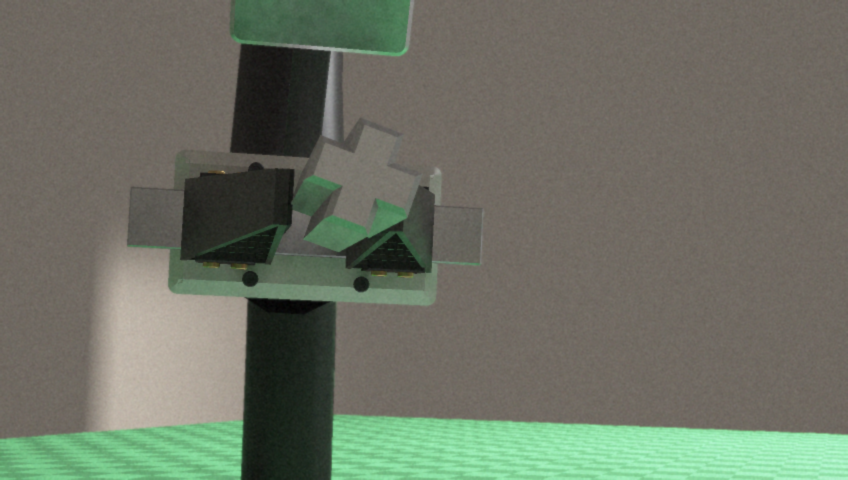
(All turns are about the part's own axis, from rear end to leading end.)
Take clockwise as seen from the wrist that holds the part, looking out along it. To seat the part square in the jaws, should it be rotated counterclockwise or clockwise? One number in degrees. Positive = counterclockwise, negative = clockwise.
-17
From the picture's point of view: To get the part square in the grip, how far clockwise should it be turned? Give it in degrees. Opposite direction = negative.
-17
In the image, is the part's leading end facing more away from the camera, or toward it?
Toward
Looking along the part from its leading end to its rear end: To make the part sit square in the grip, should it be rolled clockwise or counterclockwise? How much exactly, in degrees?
17° counterclockwise
